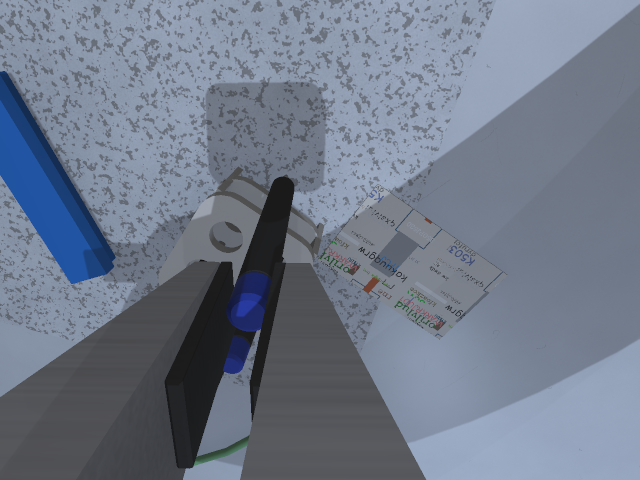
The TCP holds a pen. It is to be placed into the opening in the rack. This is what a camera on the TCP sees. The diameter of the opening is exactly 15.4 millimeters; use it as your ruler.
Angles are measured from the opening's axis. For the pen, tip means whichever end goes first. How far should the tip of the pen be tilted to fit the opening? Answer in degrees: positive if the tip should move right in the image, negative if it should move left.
+6.1°

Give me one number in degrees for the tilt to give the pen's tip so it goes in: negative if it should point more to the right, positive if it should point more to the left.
-6.1°

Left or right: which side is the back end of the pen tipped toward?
Right

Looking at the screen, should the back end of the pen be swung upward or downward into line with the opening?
downward

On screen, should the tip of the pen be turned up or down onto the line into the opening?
up

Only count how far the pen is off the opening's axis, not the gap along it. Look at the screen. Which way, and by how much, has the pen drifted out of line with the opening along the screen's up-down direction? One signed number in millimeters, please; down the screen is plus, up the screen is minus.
-30 mm

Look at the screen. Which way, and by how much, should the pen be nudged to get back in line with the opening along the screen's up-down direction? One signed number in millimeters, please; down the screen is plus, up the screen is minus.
+30 mm

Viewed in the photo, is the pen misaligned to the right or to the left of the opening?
Right

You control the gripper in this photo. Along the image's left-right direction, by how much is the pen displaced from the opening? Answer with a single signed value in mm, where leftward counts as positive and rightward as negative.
-29 mm
